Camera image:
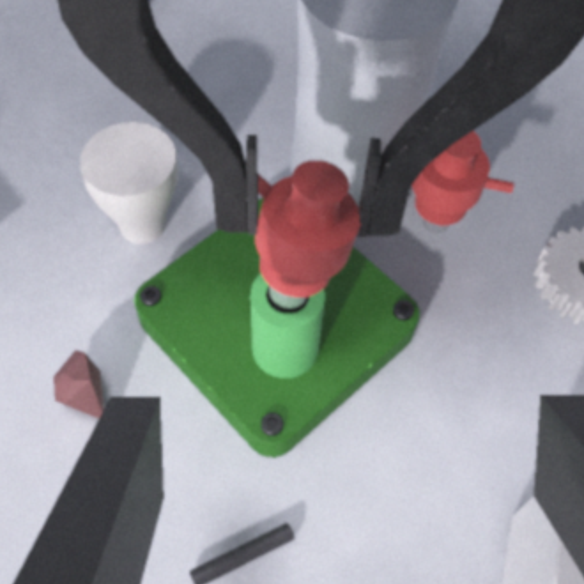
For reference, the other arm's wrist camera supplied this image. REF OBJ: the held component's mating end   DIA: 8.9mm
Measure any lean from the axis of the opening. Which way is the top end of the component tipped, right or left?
It's tipped right.
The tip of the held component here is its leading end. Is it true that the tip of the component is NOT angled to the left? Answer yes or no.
no
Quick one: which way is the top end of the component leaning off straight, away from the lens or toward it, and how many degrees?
Away from the lens, 6°
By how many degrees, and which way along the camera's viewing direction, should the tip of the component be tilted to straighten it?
6° away from the camera
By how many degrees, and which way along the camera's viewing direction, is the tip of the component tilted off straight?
6° toward the camera
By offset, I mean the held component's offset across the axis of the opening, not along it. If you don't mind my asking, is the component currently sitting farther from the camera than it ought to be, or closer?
closer
